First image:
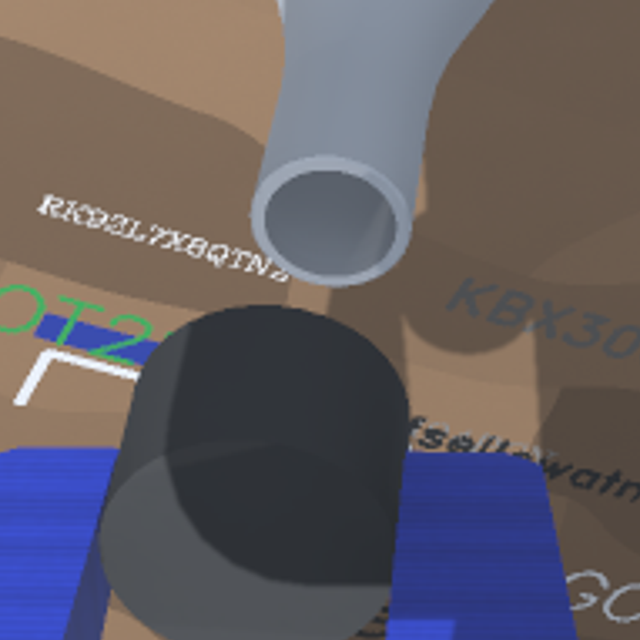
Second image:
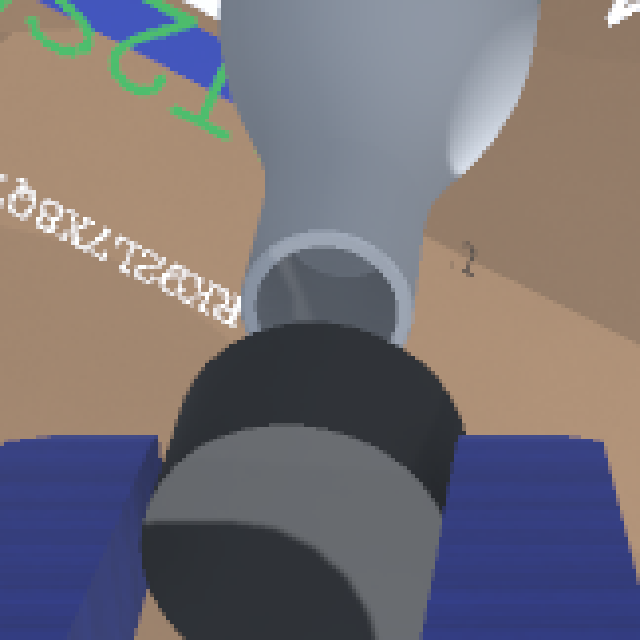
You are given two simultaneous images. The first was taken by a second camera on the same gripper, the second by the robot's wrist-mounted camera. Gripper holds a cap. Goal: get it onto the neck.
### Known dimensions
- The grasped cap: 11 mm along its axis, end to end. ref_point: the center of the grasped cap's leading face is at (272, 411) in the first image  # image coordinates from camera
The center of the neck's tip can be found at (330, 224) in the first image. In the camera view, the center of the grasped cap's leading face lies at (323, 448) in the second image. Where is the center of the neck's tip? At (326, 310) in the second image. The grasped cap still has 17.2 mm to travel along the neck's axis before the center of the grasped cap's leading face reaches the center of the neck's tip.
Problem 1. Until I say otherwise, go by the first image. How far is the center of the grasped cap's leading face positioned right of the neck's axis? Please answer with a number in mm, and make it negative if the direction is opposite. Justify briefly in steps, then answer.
Leading end at (272, 411), neck at (330, 224)
Gap along the axis ≈ 17.2 mm
Pushed straight on, it lands at (311, 228)
Its miss has a component of 18.1 px left
Scale that way ≈ 15.65 px/mm
Offset = 18.1 / 15.65 = 1.2 mm
Final answer: -1.2
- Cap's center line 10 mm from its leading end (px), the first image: (251, 537)
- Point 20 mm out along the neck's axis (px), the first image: (287, 440)
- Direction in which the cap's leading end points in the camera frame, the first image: [0.01, -0.48, 0.88]
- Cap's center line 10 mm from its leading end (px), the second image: (300, 547)
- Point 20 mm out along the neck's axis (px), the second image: (295, 480)
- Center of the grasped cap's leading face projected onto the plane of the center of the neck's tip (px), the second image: (347, 305)
